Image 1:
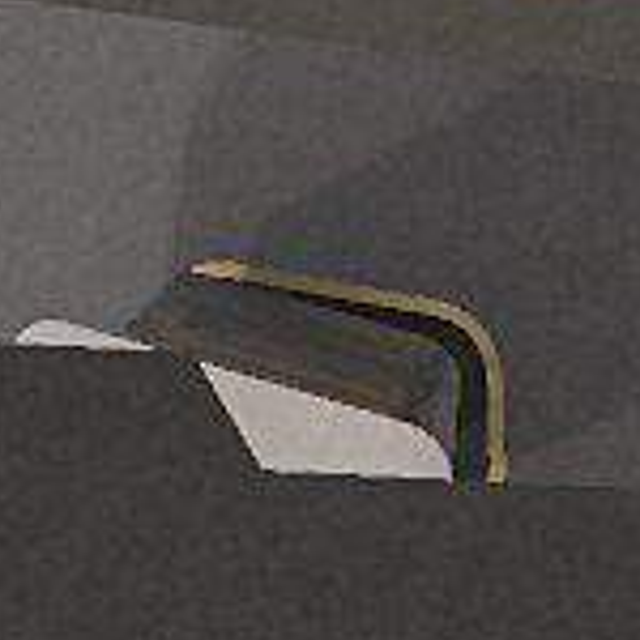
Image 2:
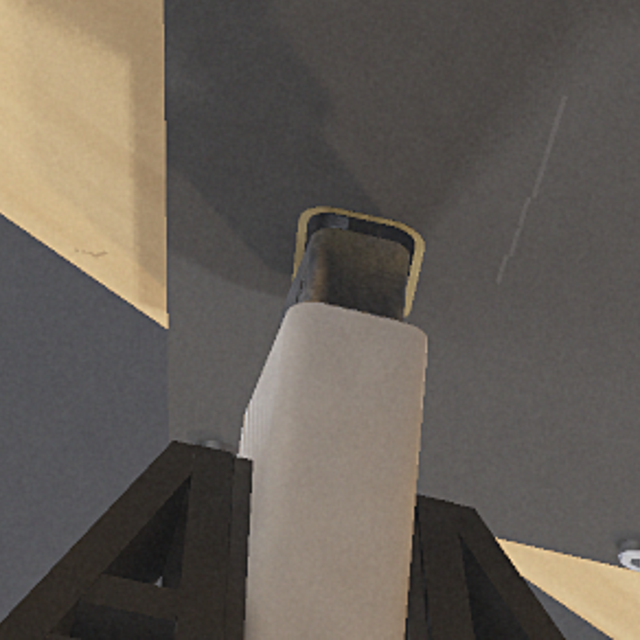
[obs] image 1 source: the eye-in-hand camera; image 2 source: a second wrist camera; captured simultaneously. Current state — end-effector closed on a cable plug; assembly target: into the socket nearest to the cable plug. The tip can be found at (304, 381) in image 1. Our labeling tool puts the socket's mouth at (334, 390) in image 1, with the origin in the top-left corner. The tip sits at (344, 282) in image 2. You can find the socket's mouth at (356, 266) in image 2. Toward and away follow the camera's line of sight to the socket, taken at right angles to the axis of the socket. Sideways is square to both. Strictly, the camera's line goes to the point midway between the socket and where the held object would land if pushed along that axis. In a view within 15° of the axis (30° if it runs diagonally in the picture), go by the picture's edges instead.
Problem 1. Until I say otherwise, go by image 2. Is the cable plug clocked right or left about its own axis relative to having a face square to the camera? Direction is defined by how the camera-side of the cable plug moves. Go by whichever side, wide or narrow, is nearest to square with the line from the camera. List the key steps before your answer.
Across its tip, its midline runs from (296, 270) to (391, 293)
Square to the camera, that would run from (295, 275) to (393, 288)
So it's rolled about 10° right
=> right
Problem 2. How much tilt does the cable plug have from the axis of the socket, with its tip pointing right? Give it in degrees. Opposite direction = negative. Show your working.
Tip at (344, 282)
20 mm back along its center line: (317, 505)
If it were straight, that would be at (288, 514)
The difference has a component of 25.4 px right
At about 13.72 px/mm, that's 25.4 / 13.72 = 1.9 mm
Its back end leans asin(1.9 / 20) = 5° that way, so its tip points left
=> -5
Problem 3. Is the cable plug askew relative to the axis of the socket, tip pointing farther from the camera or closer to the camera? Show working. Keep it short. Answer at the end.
If it were straight, the cable plug would be seen about 61° from end-on
It's seen about 54° from end-on
Its back end leans 61 - 54 = 7° closer to the camera, so its tip points farther from the camera
=> farther
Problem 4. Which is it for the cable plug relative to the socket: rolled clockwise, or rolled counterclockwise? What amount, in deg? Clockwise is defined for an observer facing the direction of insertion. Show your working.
Across its tip, its midline runs from (296, 270) to (391, 293)
Matched to the socket, that would run from (295, 275) to (393, 288)
So it's rolled about 9° clockwise
=> clockwise, 9°
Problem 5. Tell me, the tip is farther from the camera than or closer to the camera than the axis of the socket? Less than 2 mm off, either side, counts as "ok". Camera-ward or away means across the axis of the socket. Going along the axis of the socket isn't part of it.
ok
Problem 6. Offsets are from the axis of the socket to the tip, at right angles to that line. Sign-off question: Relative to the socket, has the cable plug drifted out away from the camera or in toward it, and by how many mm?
Out away from the camera, 0.9 mm
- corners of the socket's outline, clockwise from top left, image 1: (184, 268), (486, 324), (491, 517), (191, 451)
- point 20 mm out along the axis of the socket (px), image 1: (98, 570)
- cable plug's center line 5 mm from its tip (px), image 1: (261, 435)
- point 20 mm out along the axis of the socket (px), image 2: (301, 496)
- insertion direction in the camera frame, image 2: [0.22, -0.77, 0.59]
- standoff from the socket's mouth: 1.2 mm
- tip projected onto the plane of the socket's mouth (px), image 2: (347, 269)
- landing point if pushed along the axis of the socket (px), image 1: (316, 372)
